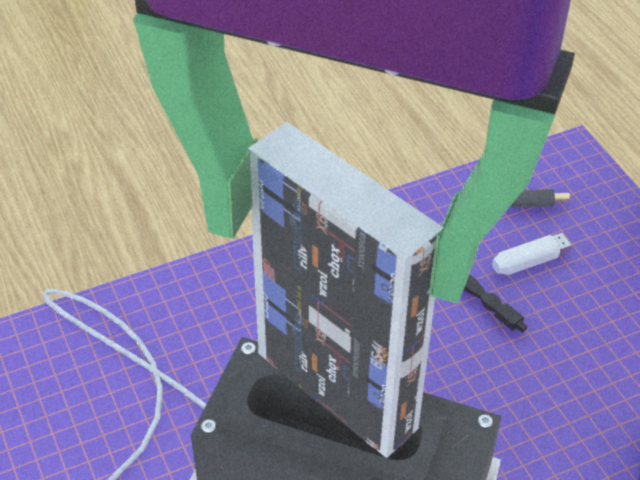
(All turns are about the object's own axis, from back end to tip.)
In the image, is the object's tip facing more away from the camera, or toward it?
Away
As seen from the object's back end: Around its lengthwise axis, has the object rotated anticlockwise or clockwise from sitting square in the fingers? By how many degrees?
Clockwise, 24 degrees
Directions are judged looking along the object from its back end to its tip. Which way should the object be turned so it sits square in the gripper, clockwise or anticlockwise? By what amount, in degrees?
Anticlockwise, 24 degrees
